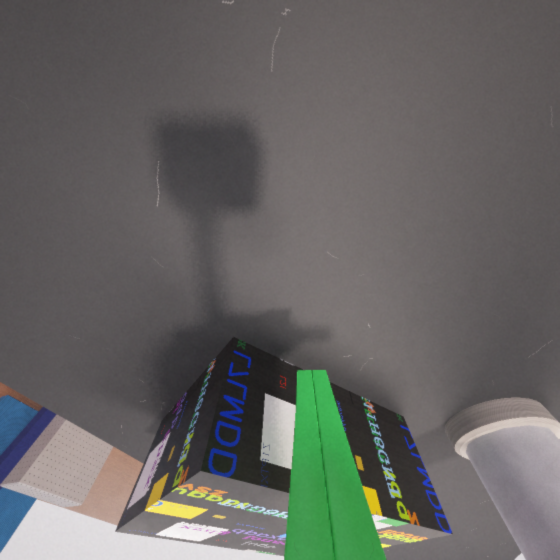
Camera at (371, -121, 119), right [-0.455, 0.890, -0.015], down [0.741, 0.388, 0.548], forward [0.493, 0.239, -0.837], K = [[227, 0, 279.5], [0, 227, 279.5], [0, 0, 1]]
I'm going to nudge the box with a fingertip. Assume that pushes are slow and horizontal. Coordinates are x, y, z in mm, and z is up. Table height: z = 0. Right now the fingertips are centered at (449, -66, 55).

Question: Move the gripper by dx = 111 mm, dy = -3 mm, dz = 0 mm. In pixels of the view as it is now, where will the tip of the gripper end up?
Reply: (223, 459)

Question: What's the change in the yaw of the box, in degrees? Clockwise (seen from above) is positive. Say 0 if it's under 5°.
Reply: -21

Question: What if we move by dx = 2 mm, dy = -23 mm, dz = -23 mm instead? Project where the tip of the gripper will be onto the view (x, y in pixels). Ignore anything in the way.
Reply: (267, 325)

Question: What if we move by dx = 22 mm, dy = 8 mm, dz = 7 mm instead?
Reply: (302, 417)

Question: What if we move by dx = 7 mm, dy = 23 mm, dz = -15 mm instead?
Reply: (337, 369)

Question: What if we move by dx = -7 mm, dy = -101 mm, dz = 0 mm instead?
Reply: (66, 279)

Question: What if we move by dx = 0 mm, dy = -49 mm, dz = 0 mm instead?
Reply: (208, 341)

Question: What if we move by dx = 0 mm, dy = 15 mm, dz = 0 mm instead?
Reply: (337, 384)

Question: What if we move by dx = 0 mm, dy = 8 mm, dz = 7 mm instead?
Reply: (327, 394)

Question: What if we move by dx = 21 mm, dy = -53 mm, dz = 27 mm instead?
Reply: (157, 432)
